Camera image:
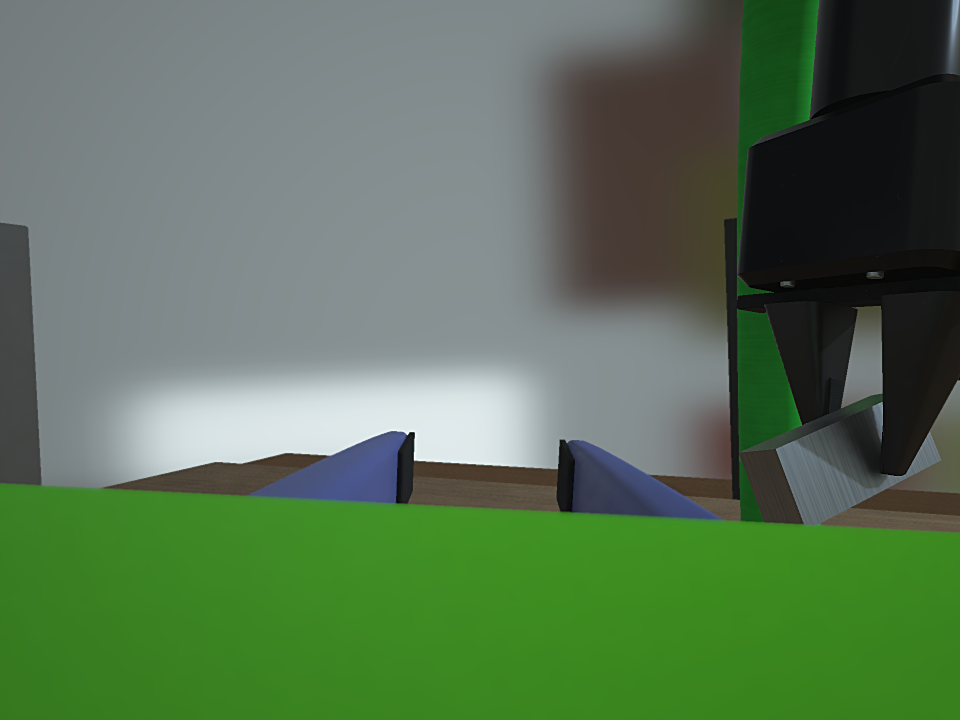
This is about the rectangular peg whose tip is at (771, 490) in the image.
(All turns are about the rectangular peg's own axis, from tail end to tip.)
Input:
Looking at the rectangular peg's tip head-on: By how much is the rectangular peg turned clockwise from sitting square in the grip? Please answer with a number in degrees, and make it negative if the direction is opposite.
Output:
-13
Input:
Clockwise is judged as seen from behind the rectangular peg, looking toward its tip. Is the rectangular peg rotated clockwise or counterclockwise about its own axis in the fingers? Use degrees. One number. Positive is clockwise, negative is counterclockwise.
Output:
13
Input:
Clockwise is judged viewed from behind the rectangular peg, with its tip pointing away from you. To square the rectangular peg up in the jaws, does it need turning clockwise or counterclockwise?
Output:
Counterclockwise
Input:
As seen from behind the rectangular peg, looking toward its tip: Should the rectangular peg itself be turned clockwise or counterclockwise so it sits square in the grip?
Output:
Counterclockwise
